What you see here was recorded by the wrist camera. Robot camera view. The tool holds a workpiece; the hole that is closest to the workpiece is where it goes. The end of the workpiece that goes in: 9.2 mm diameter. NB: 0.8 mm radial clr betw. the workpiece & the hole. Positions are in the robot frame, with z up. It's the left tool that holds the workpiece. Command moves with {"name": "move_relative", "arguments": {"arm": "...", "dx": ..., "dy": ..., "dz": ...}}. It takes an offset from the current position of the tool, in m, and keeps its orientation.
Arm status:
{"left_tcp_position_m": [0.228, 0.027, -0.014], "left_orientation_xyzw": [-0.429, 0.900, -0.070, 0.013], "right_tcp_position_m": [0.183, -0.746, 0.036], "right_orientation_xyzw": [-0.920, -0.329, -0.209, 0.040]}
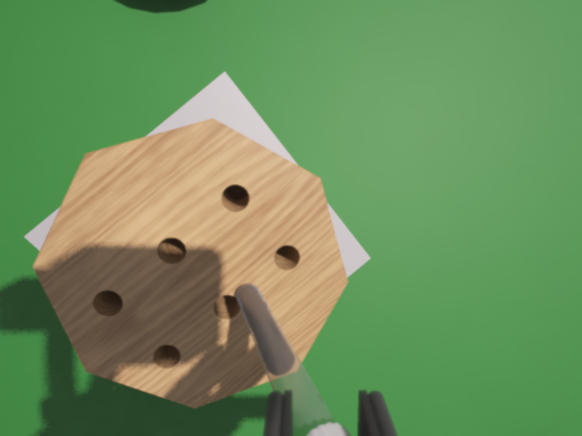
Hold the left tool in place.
{"name": "move_relative", "arguments": {"arm": "left", "dx": 0.000, "dy": 0.000, "dz": 0.000}}
